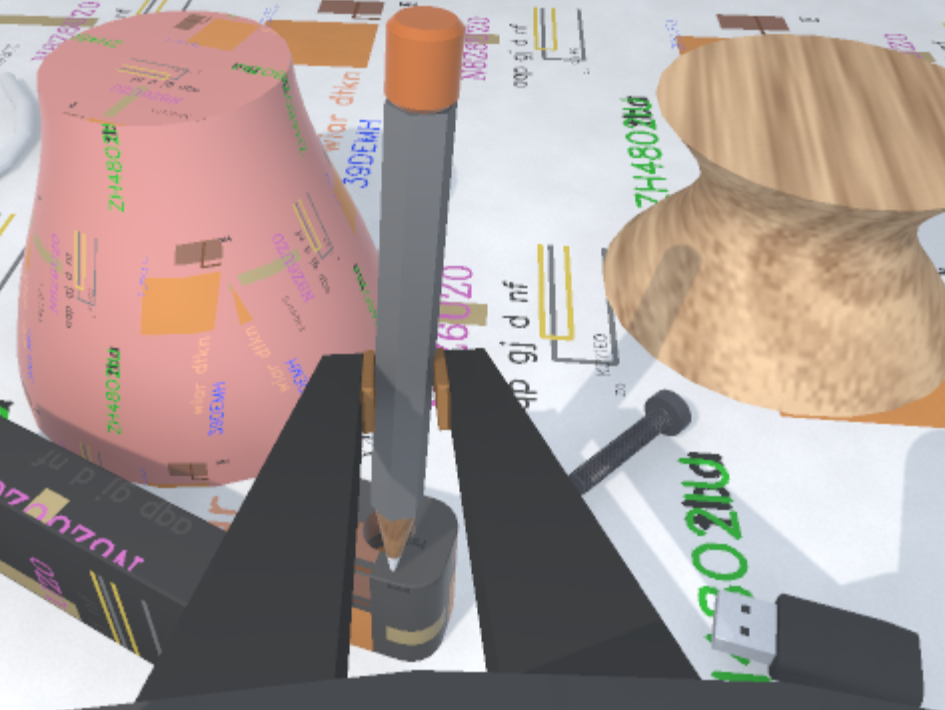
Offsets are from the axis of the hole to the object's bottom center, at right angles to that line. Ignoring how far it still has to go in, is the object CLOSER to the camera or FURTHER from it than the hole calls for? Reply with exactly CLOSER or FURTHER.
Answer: CLOSER
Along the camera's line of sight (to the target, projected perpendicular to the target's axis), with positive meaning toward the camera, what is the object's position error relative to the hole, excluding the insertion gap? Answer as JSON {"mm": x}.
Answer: {"mm": 9.8}
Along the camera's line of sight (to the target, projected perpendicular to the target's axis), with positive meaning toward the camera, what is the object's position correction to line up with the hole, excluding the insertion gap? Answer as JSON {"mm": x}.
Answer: {"mm": -9.8}
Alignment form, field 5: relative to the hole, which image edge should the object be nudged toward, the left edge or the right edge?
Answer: Left edge
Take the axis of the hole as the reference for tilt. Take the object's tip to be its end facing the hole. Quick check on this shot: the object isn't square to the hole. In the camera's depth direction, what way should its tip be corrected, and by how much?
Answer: Away from the camera, 3°
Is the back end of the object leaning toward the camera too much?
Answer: No
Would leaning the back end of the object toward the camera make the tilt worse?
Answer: No
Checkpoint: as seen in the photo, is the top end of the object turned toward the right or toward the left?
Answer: right
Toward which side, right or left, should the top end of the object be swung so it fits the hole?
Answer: left
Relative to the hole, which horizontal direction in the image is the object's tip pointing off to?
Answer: Left
